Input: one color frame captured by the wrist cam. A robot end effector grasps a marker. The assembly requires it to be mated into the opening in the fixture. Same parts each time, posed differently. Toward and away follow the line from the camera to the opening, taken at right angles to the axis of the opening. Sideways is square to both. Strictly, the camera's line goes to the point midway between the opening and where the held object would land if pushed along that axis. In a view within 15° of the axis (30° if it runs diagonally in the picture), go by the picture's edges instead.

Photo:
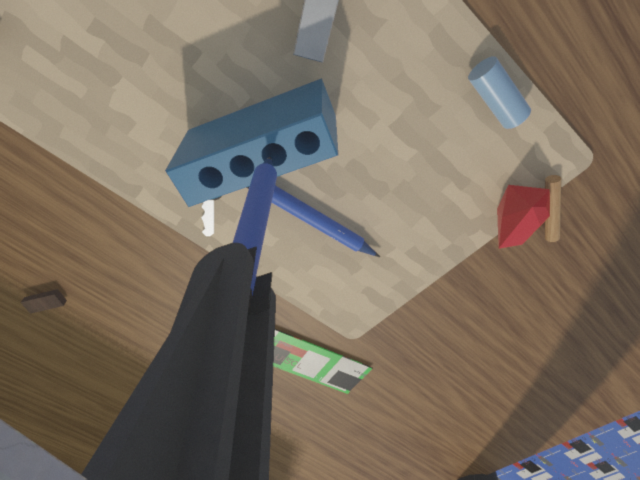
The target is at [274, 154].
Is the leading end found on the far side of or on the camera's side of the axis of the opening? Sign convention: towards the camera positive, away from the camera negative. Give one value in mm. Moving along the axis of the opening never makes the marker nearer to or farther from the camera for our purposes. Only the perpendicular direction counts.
-1.3
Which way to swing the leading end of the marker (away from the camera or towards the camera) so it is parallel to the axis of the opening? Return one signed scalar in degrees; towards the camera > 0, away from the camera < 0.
2
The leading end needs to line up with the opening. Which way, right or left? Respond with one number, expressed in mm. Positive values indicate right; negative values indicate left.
1.9
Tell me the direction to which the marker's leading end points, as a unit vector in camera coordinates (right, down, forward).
[0.02, -0.57, 0.82]

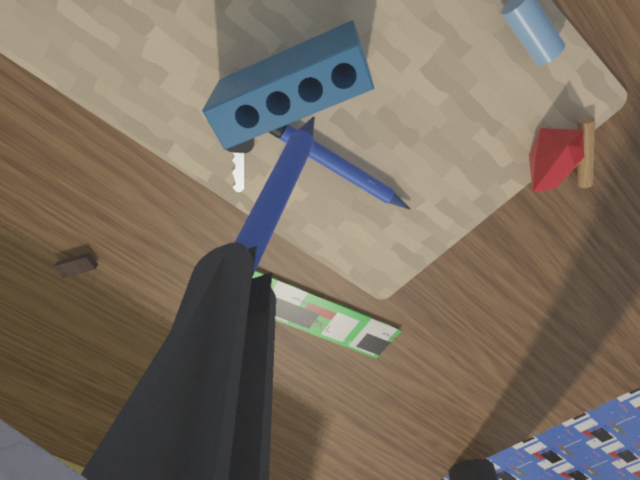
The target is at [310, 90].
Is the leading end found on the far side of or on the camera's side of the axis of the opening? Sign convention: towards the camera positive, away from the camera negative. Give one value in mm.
-3.8
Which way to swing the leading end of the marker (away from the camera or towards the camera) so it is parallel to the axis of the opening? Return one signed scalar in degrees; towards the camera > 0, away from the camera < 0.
-13
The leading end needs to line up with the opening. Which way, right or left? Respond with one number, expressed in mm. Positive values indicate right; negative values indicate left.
-2.3
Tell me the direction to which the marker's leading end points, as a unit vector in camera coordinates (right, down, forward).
[0.26, -0.73, 0.63]

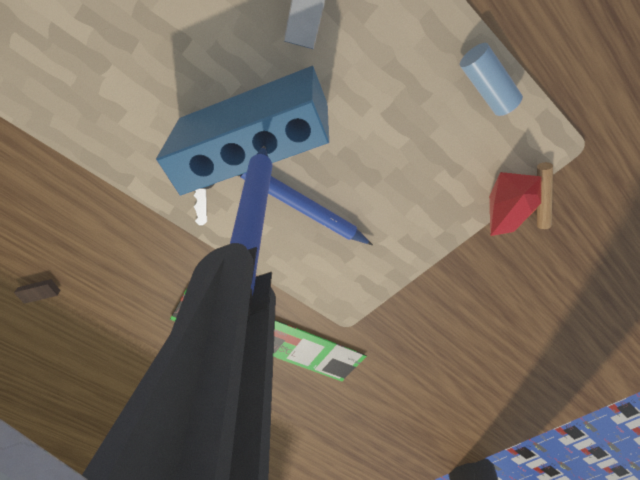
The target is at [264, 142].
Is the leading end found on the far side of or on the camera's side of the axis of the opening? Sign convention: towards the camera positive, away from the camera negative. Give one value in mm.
0.0
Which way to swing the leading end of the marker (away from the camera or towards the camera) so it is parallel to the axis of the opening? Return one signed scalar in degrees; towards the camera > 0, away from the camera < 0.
0
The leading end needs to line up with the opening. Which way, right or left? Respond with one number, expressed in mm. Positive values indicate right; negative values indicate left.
0.0
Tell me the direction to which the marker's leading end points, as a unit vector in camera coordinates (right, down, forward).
[-0.01, -0.62, 0.79]

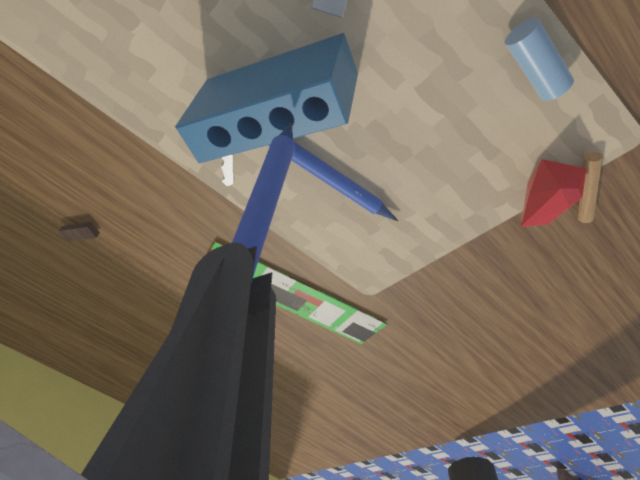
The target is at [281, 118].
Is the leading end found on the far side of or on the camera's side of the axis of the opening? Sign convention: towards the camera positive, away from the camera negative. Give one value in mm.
3.5
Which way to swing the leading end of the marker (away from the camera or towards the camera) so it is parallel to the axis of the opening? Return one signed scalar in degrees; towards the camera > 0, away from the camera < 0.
0
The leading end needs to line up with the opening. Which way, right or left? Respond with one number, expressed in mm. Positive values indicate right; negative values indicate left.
-5.1
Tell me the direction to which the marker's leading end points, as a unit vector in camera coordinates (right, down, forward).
[0.14, -0.71, 0.69]

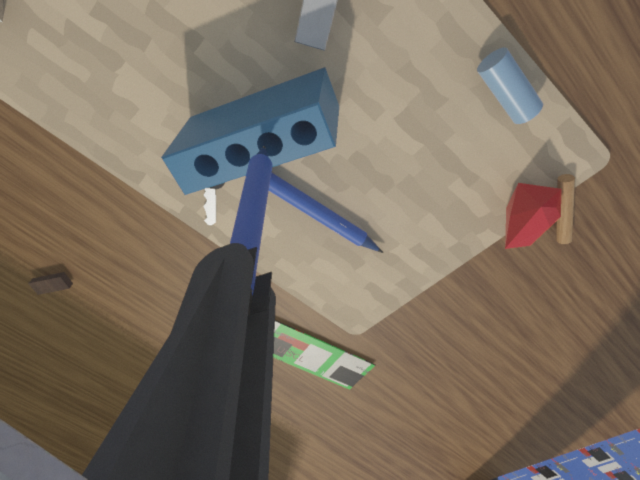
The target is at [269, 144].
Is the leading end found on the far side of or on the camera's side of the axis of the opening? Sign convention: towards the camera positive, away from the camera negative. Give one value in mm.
-2.3
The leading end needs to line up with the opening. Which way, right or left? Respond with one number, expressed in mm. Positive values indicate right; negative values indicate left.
2.3
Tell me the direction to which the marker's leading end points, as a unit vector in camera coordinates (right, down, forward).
[-0.01, -0.62, 0.79]

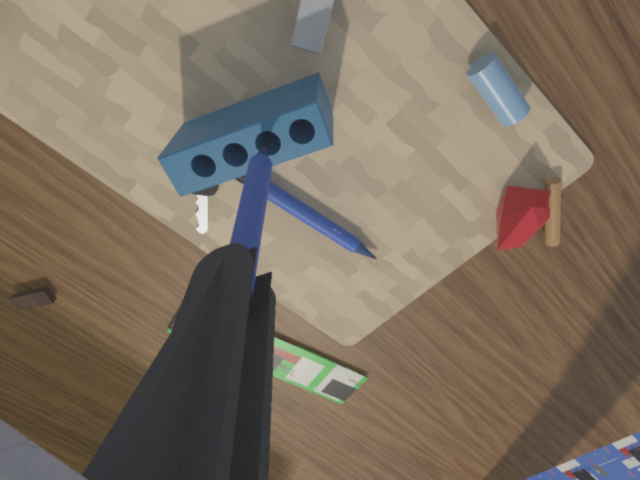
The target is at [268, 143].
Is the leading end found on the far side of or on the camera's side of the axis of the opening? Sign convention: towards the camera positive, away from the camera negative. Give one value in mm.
-1.8
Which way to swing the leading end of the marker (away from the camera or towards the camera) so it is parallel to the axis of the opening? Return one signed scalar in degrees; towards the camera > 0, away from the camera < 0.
-3
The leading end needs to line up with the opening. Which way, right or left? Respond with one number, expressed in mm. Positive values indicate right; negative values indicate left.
1.4
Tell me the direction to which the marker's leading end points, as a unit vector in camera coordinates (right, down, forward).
[-0.01, -0.62, 0.79]

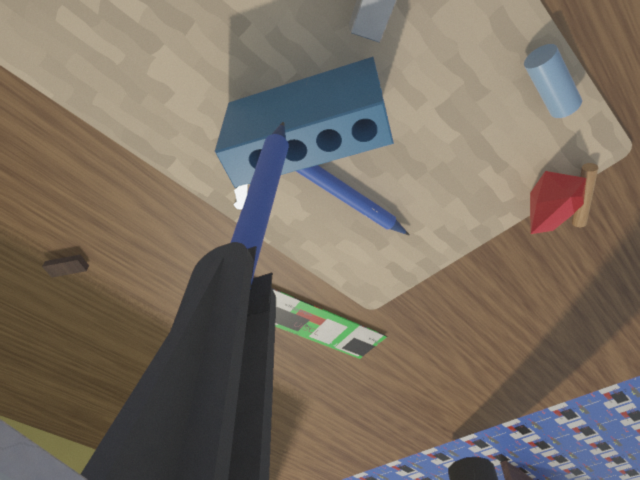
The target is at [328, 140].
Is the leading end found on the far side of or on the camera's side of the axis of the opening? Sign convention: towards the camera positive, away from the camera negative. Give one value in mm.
9.7
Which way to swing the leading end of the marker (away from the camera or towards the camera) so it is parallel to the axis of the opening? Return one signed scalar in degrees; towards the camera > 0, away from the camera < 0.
-3
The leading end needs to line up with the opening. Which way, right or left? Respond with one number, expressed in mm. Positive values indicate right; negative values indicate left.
22.7
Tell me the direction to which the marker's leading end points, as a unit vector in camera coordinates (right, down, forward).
[0.10, -0.71, 0.69]

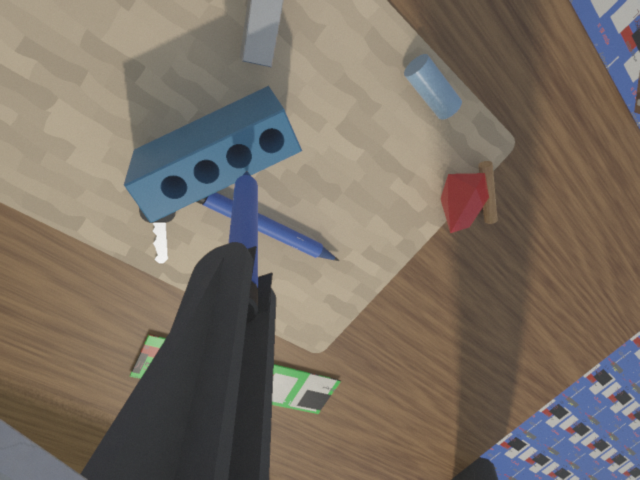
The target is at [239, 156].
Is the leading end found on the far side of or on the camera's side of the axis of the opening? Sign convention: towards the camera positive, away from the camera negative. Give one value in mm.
-8.9
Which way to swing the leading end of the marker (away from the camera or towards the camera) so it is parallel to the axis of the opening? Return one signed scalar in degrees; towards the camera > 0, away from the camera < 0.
2
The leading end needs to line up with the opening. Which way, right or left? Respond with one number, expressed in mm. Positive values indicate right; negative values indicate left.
-1.7
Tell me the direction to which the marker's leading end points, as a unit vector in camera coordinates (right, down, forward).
[-0.11, -0.50, 0.86]
